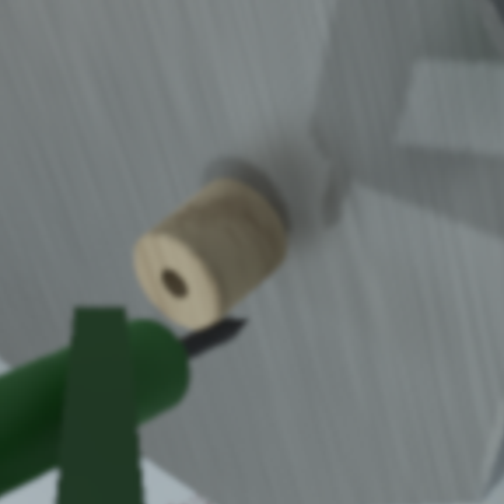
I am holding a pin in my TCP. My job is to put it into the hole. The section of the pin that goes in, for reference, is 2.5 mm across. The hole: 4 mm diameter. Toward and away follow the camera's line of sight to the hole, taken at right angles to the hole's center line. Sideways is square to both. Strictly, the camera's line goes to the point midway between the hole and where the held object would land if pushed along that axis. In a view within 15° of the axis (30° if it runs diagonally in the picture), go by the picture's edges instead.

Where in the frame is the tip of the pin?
(246, 320)

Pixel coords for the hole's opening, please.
(174, 283)

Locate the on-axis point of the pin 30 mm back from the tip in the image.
(71, 402)

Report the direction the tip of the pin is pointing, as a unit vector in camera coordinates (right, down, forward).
[0.60, -0.29, 0.75]

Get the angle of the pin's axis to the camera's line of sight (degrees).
34.2°

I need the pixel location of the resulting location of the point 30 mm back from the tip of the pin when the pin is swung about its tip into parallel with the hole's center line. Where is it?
(49, 494)

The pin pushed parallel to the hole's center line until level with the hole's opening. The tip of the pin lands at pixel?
(253, 313)

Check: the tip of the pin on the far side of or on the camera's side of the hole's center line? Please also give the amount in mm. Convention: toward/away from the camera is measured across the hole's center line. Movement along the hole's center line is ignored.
Camera's side, 7.8 mm

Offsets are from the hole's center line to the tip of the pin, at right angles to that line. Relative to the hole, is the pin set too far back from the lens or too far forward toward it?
Too far forward toward the lens, 7.8 mm.

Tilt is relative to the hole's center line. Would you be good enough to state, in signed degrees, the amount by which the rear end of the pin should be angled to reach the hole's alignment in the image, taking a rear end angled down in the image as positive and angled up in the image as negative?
+10.0°

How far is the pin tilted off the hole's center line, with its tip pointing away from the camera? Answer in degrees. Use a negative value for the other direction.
21.8

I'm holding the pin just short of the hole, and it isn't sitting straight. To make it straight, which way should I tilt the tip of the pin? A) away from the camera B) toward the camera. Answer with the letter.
B

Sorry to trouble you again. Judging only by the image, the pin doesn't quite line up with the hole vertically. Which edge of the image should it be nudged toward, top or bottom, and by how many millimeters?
Top, 8.0 mm

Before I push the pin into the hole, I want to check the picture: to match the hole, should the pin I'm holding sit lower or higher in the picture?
higher
